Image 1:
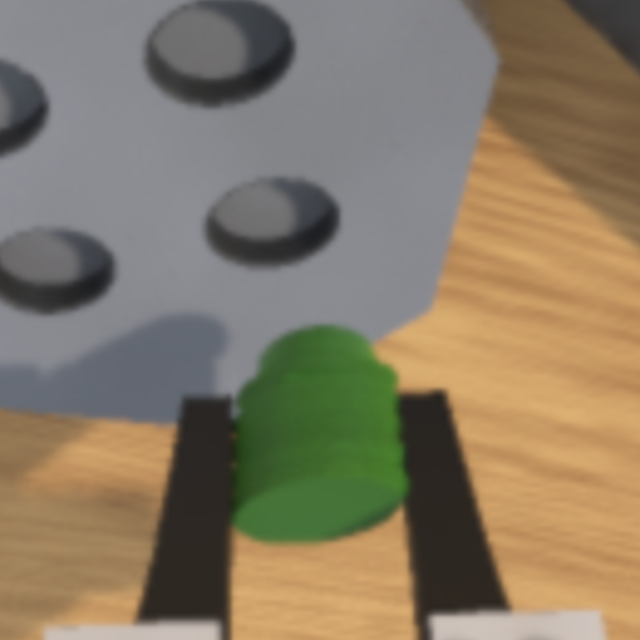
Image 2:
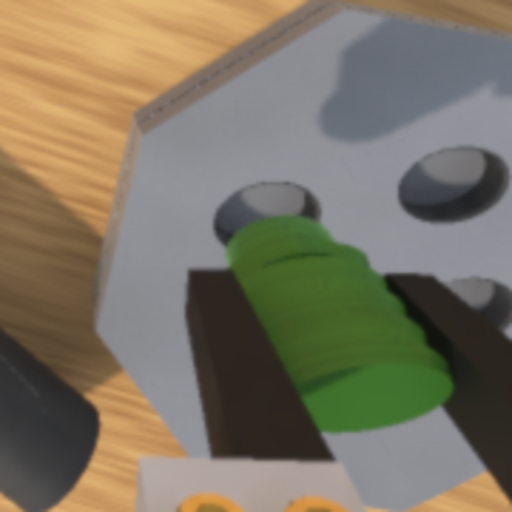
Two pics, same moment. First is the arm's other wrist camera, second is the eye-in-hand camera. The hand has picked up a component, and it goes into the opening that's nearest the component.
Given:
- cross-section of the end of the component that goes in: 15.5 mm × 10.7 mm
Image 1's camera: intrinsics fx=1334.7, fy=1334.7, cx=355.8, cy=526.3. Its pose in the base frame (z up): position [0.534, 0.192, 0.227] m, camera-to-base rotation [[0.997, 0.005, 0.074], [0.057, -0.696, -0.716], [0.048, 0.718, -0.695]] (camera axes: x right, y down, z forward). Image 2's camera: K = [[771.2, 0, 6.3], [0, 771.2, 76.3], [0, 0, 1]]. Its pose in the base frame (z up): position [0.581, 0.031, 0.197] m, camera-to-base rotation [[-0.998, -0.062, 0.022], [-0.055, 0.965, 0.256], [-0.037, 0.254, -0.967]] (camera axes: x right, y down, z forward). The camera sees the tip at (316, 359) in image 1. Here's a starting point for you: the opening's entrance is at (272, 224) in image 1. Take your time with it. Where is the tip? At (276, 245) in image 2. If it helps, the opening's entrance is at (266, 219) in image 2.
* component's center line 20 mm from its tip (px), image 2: (326, 334)
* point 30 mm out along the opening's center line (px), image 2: (328, 311)
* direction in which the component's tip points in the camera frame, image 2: [0.02, -0.35, 0.94]
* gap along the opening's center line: 22.2 mm
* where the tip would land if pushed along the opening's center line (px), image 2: (238, 187)
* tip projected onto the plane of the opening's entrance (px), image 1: (312, 260)

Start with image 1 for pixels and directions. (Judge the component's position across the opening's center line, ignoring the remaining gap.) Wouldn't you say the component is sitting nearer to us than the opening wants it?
No

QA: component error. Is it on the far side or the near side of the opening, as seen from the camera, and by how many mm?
Far side, 6.0 mm

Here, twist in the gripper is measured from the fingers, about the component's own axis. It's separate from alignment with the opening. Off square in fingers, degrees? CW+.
-11.1°

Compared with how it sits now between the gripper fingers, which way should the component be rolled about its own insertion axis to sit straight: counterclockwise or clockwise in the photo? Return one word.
clockwise

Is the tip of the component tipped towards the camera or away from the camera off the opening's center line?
away
